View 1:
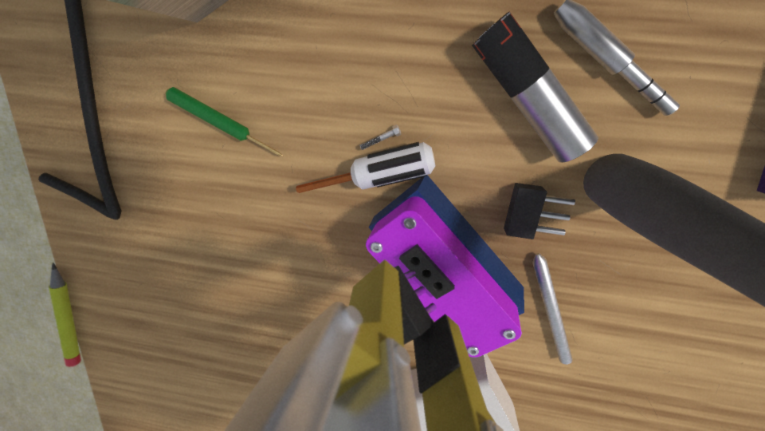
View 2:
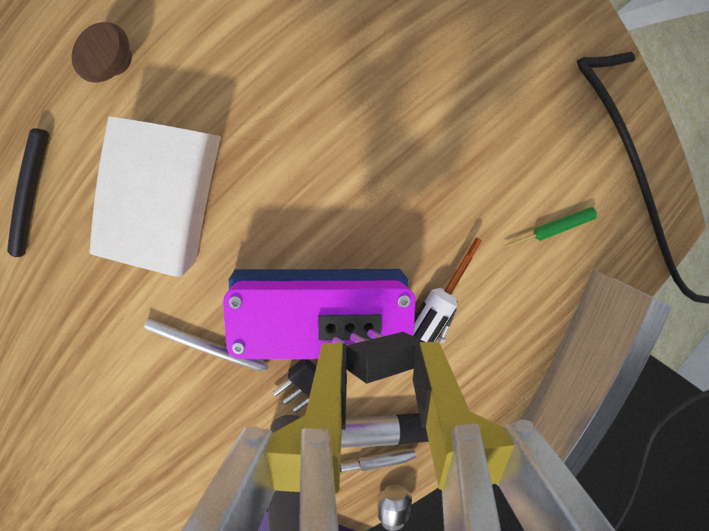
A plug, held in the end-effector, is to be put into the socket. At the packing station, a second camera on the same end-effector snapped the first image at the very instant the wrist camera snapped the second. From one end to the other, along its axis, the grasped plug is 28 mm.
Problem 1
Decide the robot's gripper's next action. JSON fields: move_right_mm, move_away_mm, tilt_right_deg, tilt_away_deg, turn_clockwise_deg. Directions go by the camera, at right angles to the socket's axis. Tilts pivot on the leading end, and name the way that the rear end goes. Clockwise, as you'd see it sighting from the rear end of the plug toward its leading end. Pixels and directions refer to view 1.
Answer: {"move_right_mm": 0.3, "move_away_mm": -0.4, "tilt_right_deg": 19, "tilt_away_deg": 17, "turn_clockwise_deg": 1}
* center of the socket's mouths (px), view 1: [426, 274]
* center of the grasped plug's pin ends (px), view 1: [422, 289]
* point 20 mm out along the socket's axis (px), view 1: [420, 302]
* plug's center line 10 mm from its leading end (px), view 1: [412, 295]
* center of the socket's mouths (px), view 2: [350, 328]
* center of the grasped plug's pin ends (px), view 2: [353, 336]
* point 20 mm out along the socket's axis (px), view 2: [356, 346]
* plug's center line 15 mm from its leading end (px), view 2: [375, 349]
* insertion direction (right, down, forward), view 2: [-0.12, -0.17, 0.98]
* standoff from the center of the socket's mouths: 11.5 mm
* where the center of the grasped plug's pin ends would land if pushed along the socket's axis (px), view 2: [350, 327]
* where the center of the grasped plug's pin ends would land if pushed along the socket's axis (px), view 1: [425, 274]
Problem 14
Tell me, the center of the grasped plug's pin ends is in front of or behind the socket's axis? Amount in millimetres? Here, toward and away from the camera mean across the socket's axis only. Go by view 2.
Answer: 0.5 mm in front
